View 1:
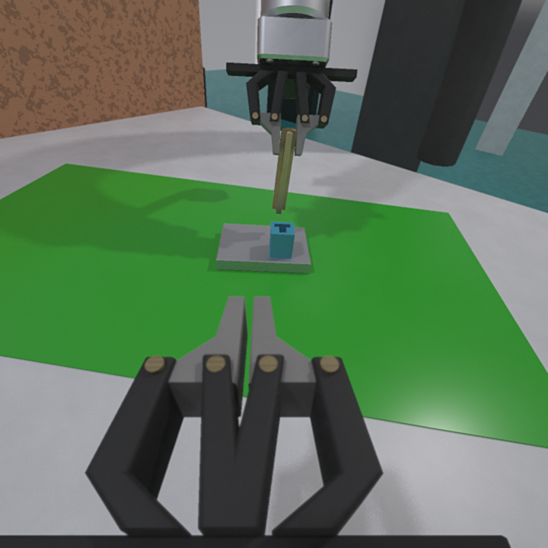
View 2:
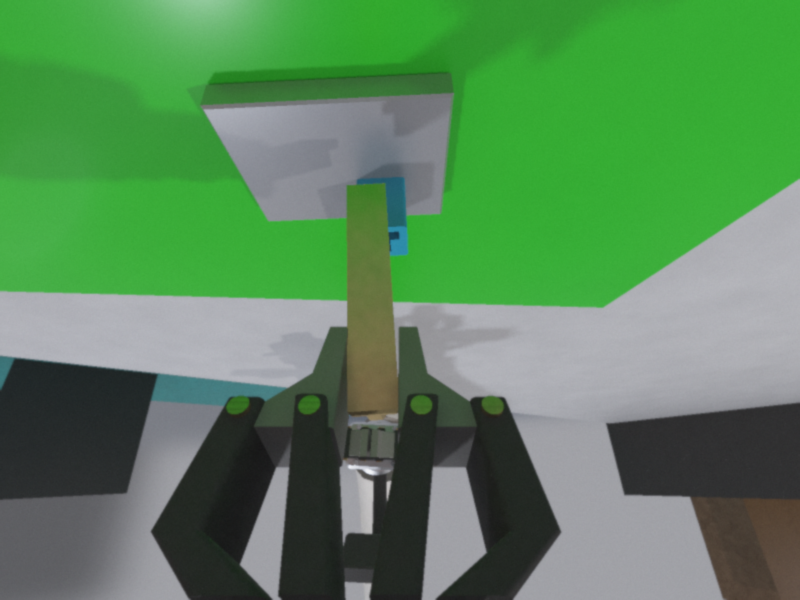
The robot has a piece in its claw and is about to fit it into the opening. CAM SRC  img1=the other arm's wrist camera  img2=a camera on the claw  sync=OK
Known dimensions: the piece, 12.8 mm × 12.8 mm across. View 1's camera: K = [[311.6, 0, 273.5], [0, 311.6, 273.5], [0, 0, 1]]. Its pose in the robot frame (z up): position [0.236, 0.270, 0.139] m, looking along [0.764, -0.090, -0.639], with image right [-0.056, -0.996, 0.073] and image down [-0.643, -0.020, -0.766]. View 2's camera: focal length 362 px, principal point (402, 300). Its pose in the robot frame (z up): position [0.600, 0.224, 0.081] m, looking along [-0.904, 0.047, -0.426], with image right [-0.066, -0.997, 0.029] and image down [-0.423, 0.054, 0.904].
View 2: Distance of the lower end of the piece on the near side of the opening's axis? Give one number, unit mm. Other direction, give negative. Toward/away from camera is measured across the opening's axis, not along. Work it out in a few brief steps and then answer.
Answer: View 2: leading end at (367, 195), opening at (382, 242)
View 1: leading end at (278, 211), opening at (282, 228)
Let g be the gap along the axis, d the offset away from view 2's camera, and s the offset to the right in view 2
s ≈ -5.8 mm
In view 2 it looks -16.0 mm out along the axis: 0.83 g + 0.56 d + 0.01 s = -16.0
In view 1 it looks 15.3 mm out along the axis: 0.86 g - 0.52 d = 15.3
Solving: g = 0.3 mm, d = -28.9 mm
Final answer: 28.9
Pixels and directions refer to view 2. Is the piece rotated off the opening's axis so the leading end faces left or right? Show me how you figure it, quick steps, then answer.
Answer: Leading end at (367, 195)
50 mm back along its center line: (372, 330)
If it were straight, that would be at (365, 331)
The difference has a component of 6.9 px right
At about 3.48 px/mm, that's 6.9 / 3.48 = 2.0 mm
Its rear end leans asin(2.0 / 50) = 2° that way, so its leading end points left
Final answer: Left
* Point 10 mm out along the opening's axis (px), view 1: (283, 218)
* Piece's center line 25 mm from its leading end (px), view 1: (281, 186)
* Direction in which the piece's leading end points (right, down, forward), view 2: [-0.07, -0.90, 0.43]
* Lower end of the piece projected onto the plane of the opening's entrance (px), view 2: (367, 194)
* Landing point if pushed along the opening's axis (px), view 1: (278, 211)
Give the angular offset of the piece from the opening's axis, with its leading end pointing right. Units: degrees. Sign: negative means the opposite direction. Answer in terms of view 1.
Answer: -2
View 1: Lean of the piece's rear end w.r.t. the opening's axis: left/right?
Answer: Right
